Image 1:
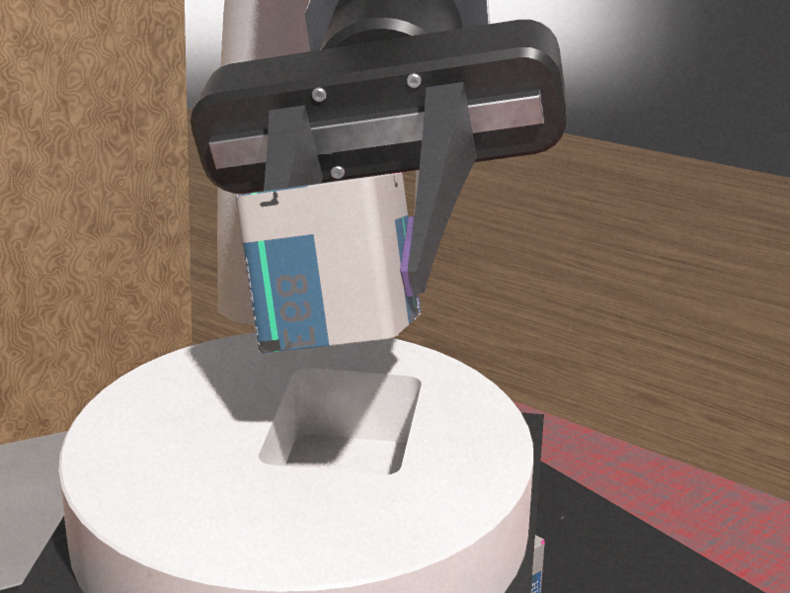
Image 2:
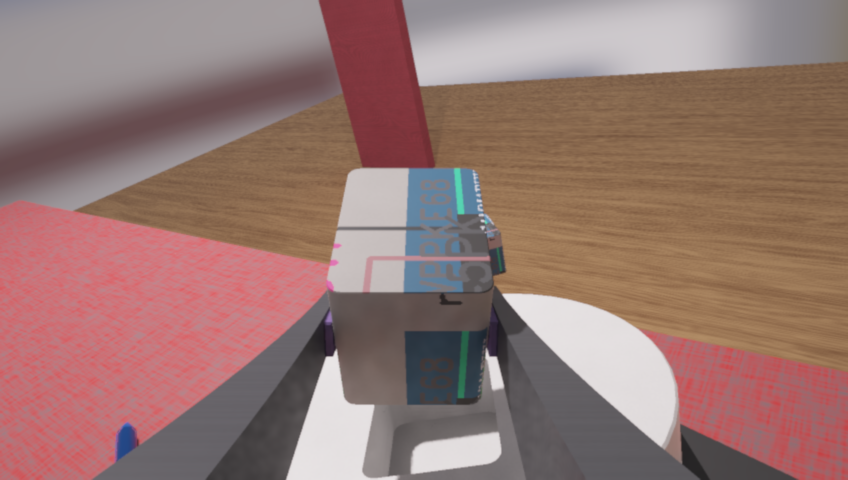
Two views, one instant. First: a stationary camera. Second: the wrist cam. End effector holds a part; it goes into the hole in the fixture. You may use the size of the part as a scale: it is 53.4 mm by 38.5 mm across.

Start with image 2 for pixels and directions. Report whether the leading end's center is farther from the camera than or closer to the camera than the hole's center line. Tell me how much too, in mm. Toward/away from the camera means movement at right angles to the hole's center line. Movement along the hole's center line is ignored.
0.3 mm farther
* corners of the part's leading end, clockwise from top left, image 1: (255, 354), (300, 326), (422, 312), (394, 338)
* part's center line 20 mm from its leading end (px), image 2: (413, 285)
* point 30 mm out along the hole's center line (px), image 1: (343, 328)
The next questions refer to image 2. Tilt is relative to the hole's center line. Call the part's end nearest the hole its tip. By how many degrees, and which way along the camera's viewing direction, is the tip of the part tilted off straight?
21° away from the camera
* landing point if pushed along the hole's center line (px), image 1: (344, 418)
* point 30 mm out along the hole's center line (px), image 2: (414, 329)
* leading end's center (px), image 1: (344, 332)
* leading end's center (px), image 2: (413, 331)
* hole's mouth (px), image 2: (432, 409)
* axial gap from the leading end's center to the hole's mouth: 29.1 mm
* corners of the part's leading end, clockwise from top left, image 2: (359, 273), (469, 273), (482, 405), (342, 405)
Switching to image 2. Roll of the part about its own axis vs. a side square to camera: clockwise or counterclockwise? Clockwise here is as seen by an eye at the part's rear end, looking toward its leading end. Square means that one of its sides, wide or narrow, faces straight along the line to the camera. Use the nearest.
clockwise
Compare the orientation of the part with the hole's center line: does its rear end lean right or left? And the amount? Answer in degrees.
8 degrees right
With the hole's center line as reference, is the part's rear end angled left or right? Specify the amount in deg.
8 degrees right
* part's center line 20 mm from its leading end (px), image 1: (334, 263)
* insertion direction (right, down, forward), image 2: [0.19, 0.93, 0.32]
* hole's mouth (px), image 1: (343, 417)
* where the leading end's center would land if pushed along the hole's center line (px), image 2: (431, 408)
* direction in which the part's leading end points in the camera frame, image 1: [0.13, 0.99, 0.10]
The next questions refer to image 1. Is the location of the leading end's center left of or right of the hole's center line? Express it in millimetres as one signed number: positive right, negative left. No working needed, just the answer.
+0.2
